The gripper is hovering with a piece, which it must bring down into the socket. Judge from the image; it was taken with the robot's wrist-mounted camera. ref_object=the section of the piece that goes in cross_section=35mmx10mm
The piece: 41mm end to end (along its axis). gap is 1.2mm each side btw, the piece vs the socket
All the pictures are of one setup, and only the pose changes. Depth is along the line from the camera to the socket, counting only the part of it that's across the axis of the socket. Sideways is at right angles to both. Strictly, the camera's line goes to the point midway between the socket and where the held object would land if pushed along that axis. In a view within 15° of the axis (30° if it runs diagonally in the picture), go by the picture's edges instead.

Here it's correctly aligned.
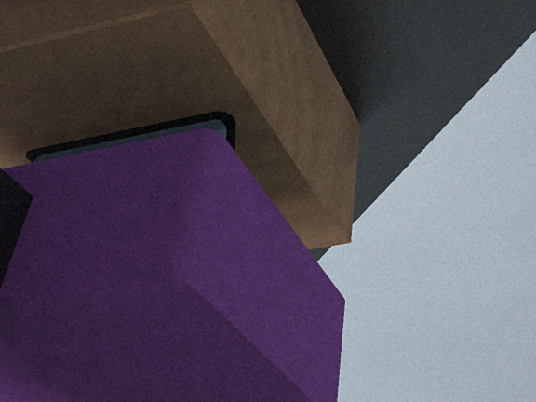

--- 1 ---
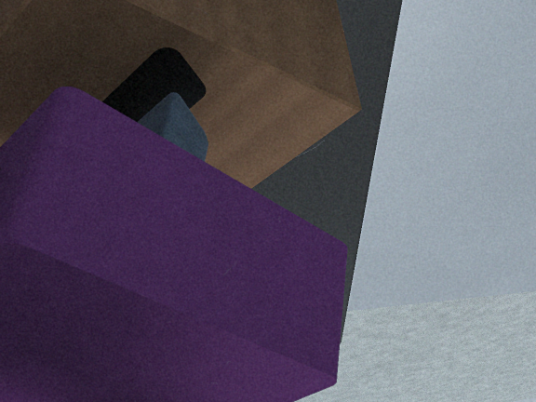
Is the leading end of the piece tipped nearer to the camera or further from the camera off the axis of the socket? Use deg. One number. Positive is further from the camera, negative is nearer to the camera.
7

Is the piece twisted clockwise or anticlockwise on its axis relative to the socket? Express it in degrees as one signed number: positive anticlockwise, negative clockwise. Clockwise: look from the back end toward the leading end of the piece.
2
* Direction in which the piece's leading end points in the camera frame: [0.00, -0.85, 0.53]

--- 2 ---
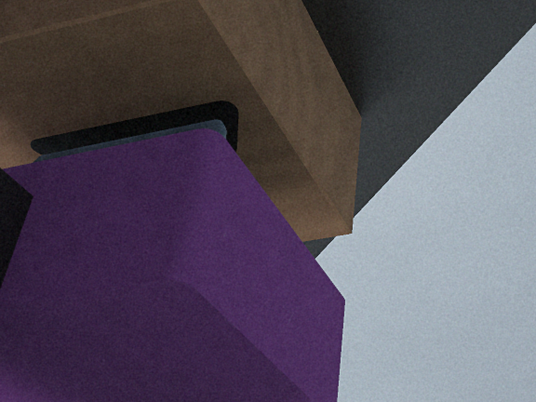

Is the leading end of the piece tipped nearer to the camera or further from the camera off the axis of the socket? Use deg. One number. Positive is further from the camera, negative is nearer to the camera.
0

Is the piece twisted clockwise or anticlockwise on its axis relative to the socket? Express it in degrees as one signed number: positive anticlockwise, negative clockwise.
0
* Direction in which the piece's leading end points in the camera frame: [0.00, -0.85, 0.53]

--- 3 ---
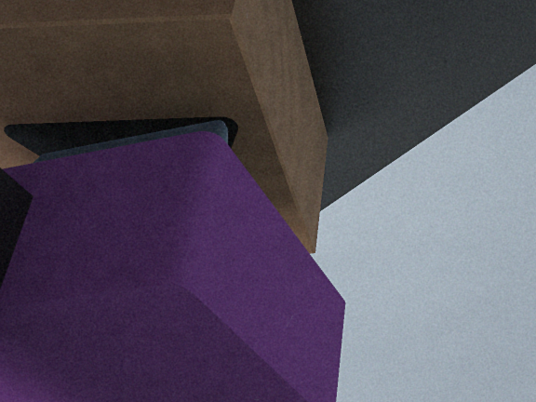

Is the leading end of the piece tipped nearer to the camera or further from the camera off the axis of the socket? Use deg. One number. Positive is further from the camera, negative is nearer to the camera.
-1

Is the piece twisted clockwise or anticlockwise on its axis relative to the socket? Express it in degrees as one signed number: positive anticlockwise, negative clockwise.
12
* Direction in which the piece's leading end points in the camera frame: [0.01, -0.85, 0.52]

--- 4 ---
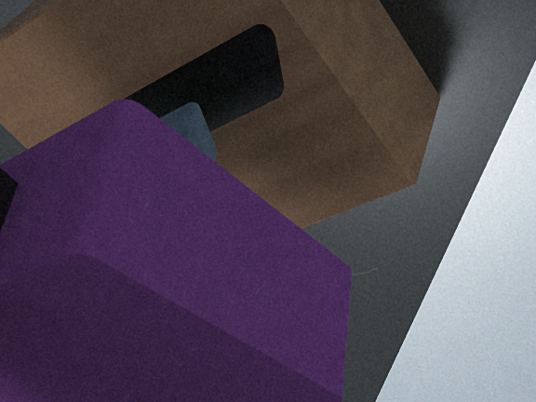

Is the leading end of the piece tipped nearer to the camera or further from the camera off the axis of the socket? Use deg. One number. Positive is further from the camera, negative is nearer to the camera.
-5

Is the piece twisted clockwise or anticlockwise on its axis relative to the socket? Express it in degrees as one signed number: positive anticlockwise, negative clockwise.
0
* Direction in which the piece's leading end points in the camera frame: [0.00, -0.85, 0.53]

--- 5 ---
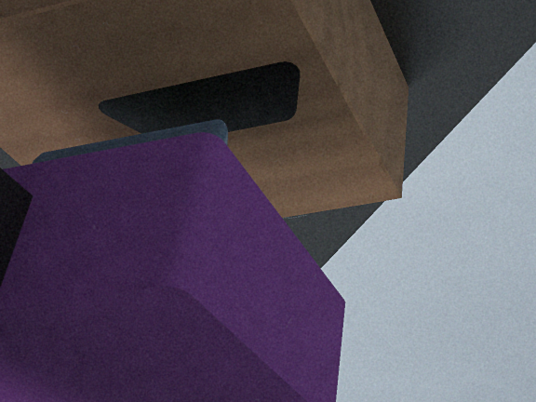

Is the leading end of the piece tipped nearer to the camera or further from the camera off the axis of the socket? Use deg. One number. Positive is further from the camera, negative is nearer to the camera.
0

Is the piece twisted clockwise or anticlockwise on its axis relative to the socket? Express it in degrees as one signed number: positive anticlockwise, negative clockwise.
-1
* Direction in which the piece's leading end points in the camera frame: [0.02, -0.86, 0.51]

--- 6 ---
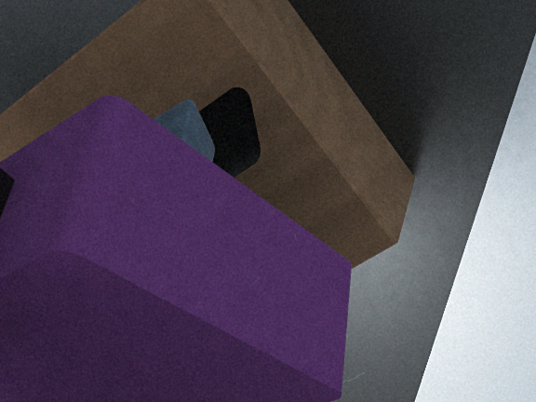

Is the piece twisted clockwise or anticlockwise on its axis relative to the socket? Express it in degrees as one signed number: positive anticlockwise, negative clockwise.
-1
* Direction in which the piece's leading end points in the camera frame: [0.00, -0.85, 0.53]

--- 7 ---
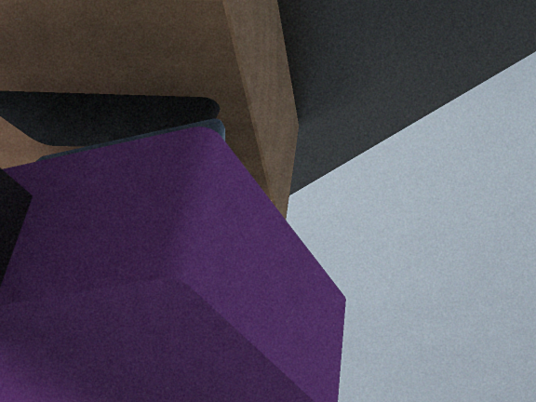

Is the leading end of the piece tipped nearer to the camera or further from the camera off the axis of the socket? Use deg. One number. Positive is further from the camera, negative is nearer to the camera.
0

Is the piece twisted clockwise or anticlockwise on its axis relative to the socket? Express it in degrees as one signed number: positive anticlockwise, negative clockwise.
18
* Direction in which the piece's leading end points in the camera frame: [0.00, -0.85, 0.53]
